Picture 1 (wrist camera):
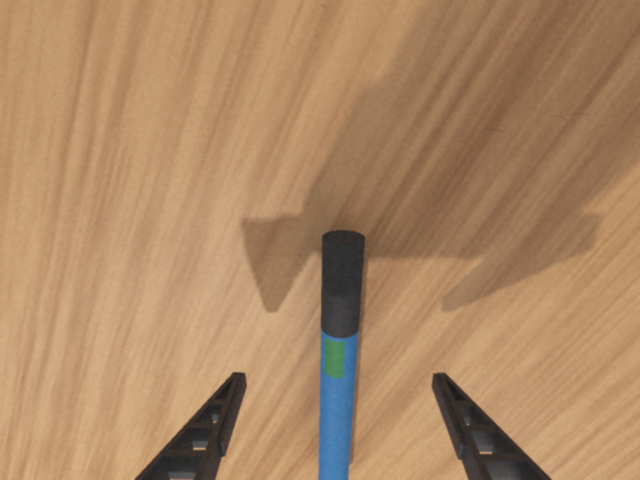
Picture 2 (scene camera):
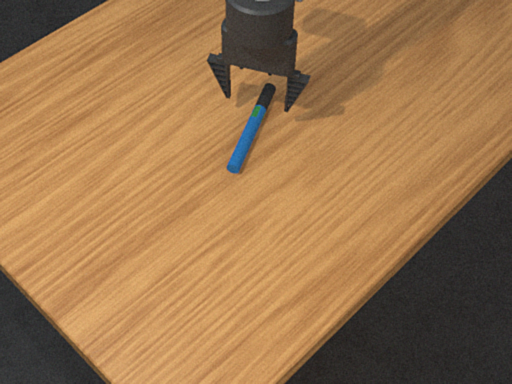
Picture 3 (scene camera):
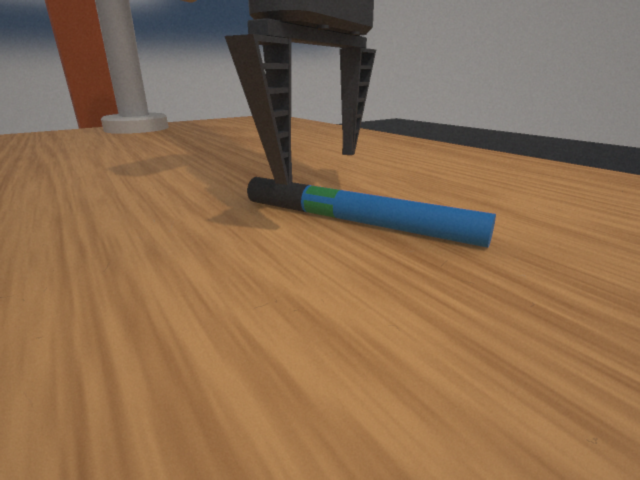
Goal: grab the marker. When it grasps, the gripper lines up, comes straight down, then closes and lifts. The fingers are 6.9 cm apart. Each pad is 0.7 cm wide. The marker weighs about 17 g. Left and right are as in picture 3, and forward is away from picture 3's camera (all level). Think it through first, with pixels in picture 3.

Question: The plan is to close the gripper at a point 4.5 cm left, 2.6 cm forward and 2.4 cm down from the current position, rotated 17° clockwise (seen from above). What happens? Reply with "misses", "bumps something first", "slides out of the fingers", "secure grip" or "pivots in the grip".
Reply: Open fingertips: [202, 208] and [292, 184]
Their height above the table: 0.5 cm
Way in: clear.
The fingers overlap it by 1.2 cm from their tips.
They meet a corner or a slope.
That's too steep for friction to hold.
Answer: slides out of the fingers
